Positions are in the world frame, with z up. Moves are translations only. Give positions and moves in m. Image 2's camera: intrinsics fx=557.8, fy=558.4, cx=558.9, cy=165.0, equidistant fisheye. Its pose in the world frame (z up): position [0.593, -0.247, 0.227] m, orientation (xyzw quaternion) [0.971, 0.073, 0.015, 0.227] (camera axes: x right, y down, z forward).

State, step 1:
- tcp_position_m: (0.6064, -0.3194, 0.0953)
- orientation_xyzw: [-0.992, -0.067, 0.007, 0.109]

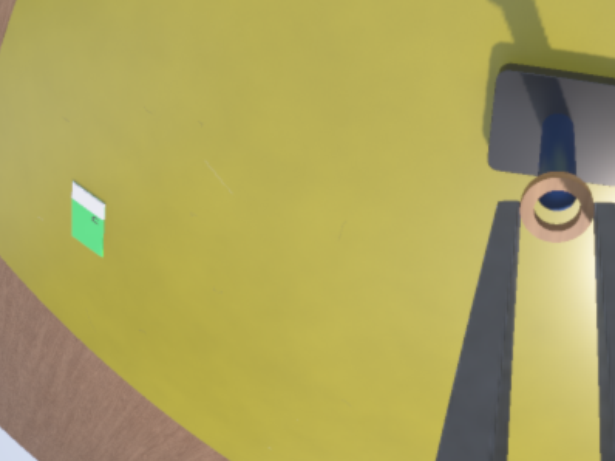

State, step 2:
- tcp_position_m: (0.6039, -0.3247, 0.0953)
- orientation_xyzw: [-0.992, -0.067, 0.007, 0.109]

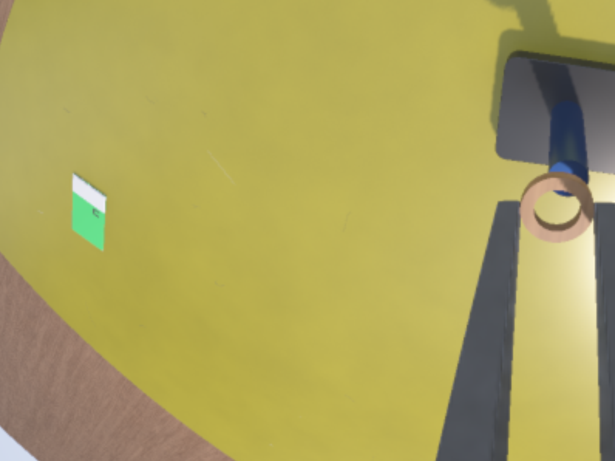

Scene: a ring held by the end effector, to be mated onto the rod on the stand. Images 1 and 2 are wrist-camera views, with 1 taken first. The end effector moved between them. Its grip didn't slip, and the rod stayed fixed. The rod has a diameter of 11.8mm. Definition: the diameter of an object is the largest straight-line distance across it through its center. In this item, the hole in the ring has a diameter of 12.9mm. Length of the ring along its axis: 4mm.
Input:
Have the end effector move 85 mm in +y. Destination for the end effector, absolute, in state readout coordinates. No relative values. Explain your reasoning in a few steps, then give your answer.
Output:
Now at (0.6039, -0.3247, 0.0953)
Move by (0.0000, 0.0850, 0.0000)
x: 0.6039 + 0.0000 = 0.6039
y: -0.3247 + 0.0850 = -0.2397
z: 0.0953 + 0.0000 = 0.0953
Final answer: (0.6039, -0.2397, 0.0953)
